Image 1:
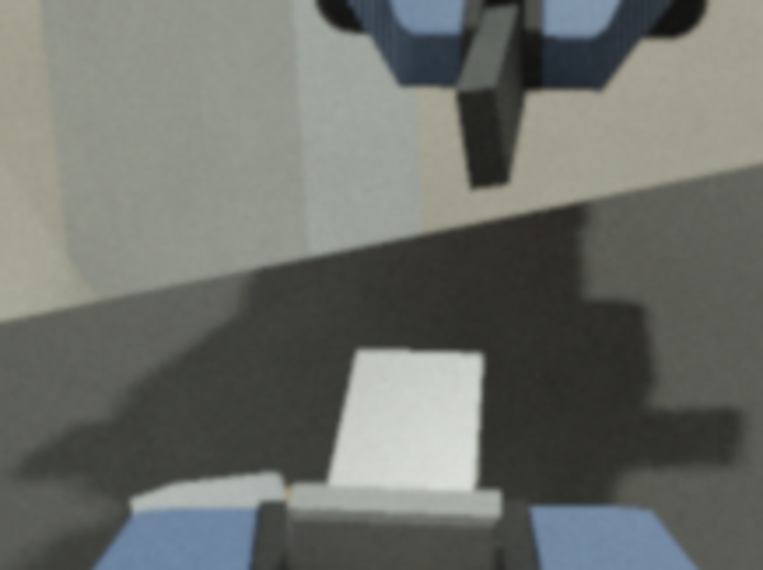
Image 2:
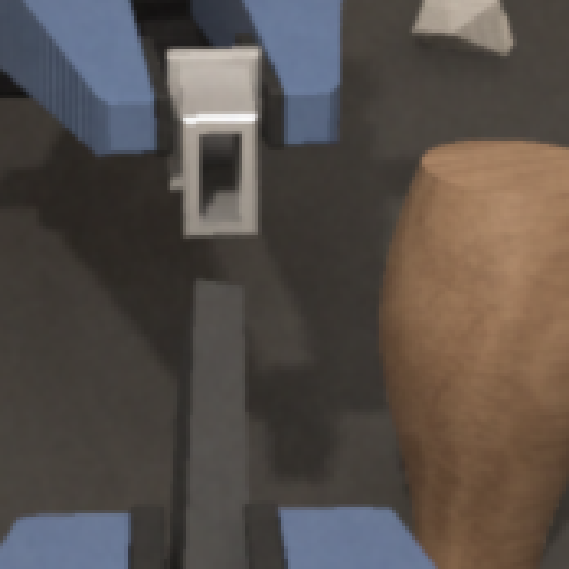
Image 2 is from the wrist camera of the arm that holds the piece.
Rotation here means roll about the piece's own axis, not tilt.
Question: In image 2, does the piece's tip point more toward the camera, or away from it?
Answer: Away
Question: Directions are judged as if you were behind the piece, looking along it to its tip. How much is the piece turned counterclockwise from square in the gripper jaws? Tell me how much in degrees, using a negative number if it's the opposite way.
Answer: -10
